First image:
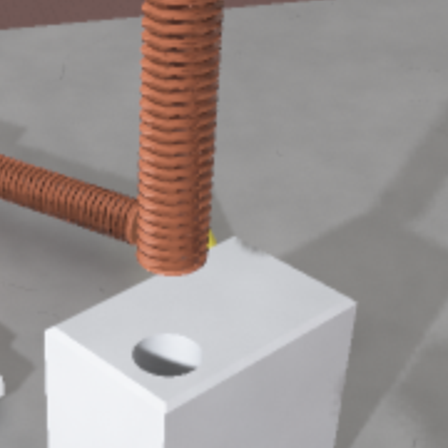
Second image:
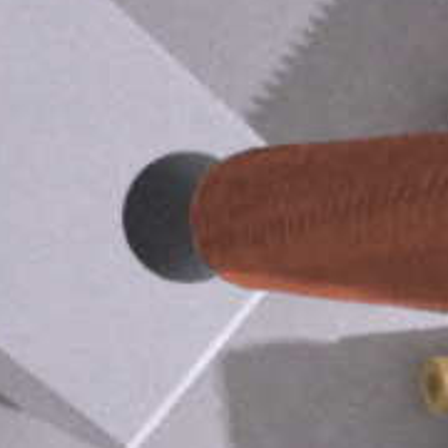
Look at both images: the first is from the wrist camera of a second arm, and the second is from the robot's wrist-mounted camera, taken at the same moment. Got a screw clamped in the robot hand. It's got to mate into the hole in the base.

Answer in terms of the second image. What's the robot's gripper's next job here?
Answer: It's lined up and straight, so push it straight in.
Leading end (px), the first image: [171, 258]
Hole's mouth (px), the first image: [167, 354]
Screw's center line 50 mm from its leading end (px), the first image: [181, 36]
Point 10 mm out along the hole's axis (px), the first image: [169, 319]
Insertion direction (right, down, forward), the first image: [0.01, 0.77, 0.64]
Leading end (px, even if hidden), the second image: [257, 218]
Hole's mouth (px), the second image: [189, 217]
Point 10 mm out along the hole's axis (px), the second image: [213, 217]
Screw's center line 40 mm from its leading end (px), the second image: [399, 221]
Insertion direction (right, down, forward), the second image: [-0.52, -0.01, 0.85]
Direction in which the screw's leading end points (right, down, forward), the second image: [-0.52, -0.01, 0.85]
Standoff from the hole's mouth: 26.3 mm
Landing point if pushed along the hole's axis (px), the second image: [189, 217]
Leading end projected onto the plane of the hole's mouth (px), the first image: [167, 354]
